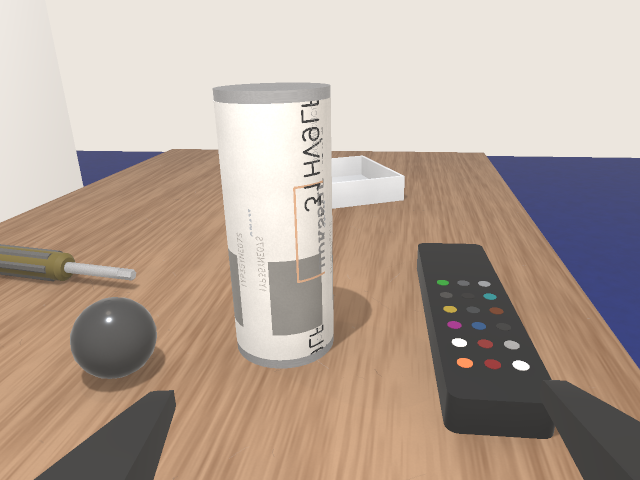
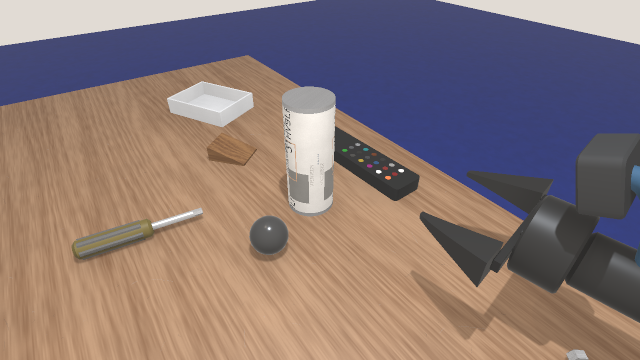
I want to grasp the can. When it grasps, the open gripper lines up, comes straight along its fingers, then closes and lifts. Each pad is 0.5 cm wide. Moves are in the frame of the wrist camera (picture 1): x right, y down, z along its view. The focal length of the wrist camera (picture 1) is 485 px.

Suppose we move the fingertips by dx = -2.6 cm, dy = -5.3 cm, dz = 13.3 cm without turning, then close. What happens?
It's held firmly, and lifts cleanly.

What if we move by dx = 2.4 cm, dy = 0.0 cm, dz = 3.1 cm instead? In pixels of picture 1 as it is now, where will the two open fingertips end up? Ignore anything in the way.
(296, 361) and (577, 353)

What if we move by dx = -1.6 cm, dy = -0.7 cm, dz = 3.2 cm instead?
(151, 335) and (430, 327)

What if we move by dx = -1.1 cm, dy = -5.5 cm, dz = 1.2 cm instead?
(144, 150) and (472, 143)

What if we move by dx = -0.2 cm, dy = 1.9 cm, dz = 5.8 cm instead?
(220, 398) and (454, 392)

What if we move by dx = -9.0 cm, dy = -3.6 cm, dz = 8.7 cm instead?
(11, 233) and (211, 229)

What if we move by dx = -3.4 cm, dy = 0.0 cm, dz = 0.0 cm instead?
(17, 397) and (383, 387)

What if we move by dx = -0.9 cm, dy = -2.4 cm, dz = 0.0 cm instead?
(132, 285) and (498, 276)
